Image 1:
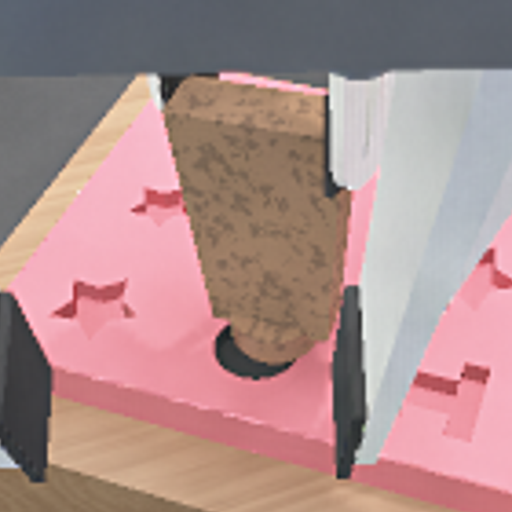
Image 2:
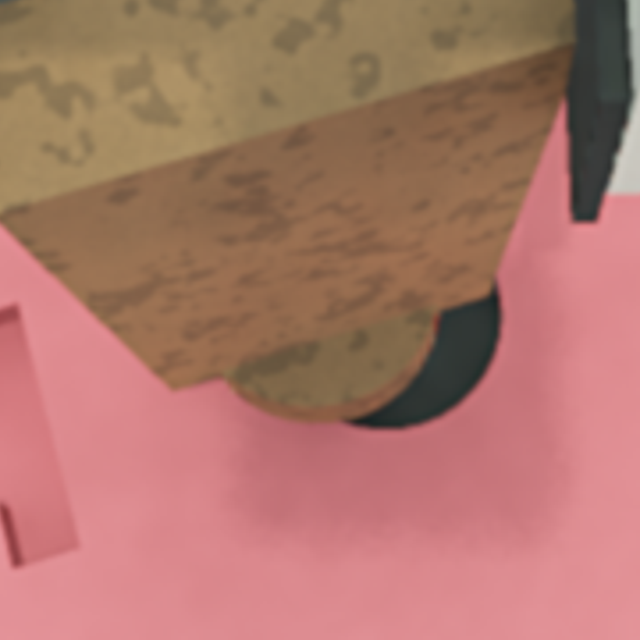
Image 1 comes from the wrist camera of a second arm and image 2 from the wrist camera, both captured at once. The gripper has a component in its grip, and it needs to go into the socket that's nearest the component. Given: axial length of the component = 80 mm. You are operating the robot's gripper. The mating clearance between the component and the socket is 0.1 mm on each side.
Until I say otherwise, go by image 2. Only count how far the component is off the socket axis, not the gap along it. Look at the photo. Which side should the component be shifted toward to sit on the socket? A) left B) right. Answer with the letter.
B
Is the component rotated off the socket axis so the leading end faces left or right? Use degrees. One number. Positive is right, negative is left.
-2
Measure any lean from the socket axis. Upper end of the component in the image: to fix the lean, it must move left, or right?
left
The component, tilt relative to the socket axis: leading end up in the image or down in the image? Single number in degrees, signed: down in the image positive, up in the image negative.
3
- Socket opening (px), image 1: (256, 346)
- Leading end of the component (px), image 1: (277, 331)
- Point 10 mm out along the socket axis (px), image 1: (255, 325)
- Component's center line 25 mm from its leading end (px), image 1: (273, 273)
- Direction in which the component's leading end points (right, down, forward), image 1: [0.07, 0.59, 0.81]
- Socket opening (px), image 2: (386, 315)
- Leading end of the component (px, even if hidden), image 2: (318, 307)
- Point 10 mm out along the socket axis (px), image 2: (382, 296)
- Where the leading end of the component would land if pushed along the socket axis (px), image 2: (325, 326)
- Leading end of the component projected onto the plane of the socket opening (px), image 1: (277, 354)
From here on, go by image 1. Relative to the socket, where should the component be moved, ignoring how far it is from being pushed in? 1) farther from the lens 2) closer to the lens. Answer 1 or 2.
1
